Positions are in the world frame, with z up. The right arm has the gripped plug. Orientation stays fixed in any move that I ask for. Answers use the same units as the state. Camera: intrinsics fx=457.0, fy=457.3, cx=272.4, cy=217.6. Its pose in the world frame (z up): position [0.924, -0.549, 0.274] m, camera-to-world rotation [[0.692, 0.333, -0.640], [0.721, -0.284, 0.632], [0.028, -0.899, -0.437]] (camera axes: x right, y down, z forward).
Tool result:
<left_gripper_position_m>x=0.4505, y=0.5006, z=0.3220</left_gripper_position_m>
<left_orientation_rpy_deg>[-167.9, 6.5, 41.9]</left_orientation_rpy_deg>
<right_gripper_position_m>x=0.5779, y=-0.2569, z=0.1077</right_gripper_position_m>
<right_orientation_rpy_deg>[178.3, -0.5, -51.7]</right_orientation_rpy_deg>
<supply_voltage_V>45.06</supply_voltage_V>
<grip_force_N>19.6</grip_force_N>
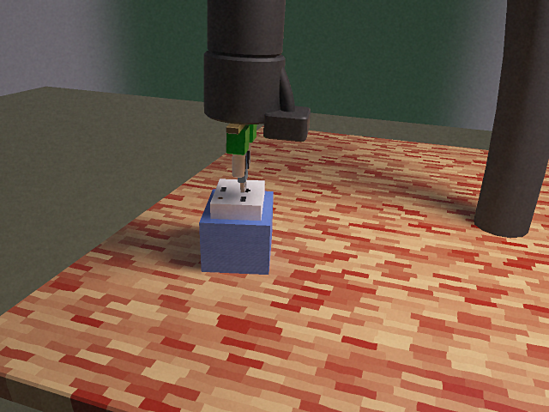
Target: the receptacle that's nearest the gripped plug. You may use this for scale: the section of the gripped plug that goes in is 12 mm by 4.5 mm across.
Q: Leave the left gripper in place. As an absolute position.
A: x=0.4505, y=0.5006, z=0.3220
